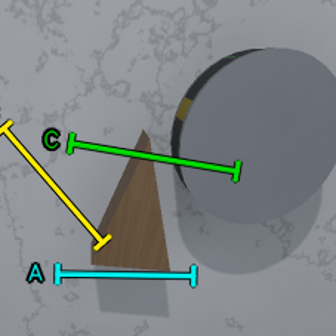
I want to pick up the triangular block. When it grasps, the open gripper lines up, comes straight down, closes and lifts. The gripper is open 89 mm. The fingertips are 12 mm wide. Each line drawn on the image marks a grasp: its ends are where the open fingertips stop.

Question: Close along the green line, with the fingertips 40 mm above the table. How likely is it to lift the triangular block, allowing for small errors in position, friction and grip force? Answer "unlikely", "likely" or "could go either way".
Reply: unlikely
